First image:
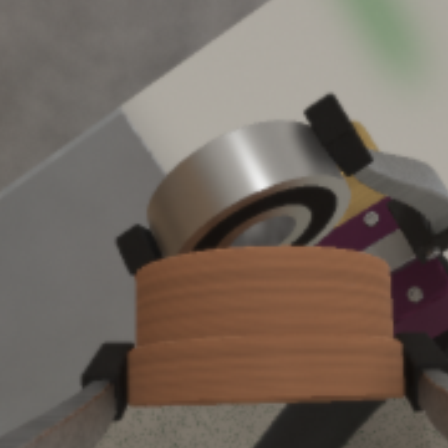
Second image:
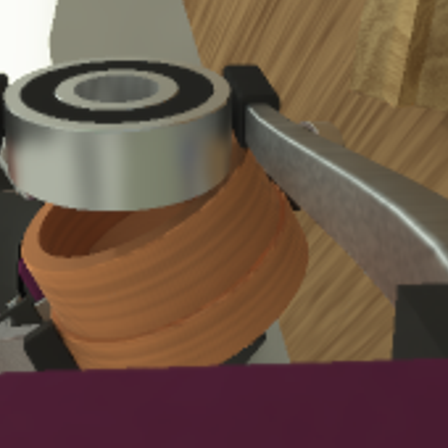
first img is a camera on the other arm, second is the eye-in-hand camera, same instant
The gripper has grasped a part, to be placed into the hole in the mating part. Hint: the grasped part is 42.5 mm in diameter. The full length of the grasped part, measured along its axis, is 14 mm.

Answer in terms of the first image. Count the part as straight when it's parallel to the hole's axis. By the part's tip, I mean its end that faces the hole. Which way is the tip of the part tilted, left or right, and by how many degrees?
Right, 23 degrees

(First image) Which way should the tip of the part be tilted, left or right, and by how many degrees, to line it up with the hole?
Left, 23 degrees

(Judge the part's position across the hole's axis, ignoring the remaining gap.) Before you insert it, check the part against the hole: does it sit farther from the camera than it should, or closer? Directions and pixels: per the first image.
Farther

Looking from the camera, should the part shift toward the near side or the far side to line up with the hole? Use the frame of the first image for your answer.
Near side

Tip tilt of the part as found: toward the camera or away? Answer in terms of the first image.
As found, the tip is tilted 11° toward the camera.

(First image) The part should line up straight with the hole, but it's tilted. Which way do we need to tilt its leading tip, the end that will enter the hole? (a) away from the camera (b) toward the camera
a
